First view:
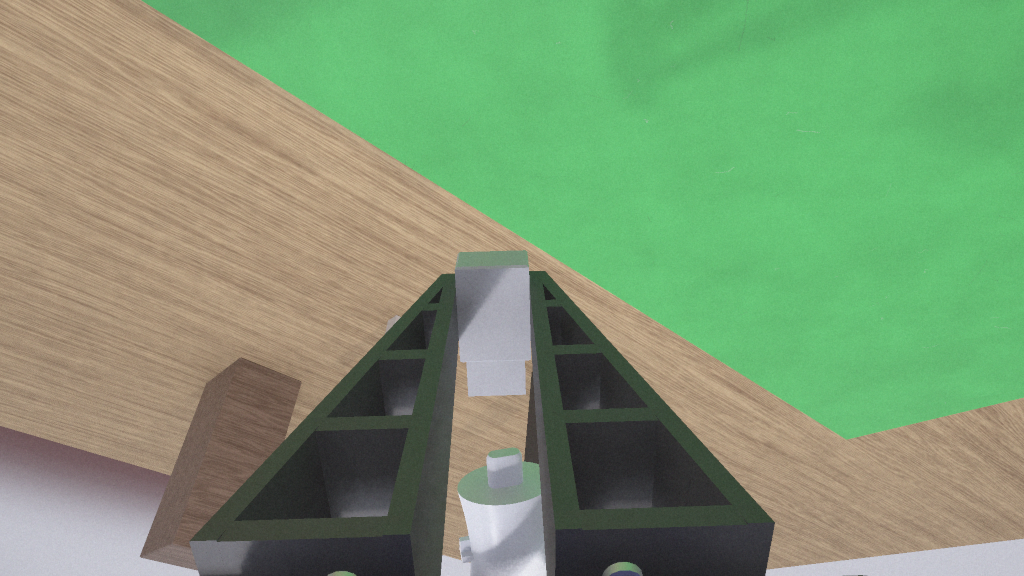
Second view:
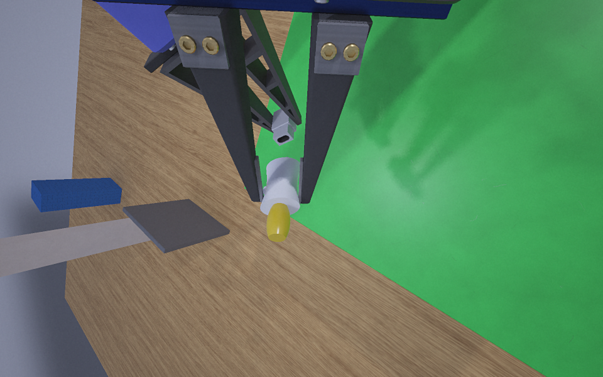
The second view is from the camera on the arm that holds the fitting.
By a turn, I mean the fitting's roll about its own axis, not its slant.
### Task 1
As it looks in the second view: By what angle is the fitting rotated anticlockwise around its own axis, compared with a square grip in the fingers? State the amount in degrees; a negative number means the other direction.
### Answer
22
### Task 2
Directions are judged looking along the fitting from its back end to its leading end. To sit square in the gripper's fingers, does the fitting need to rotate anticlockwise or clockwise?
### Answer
clockwise
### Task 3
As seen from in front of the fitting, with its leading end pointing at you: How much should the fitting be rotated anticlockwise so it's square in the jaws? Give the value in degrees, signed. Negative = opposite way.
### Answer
22
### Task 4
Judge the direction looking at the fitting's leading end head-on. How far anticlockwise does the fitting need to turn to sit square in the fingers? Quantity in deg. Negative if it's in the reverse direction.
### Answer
22
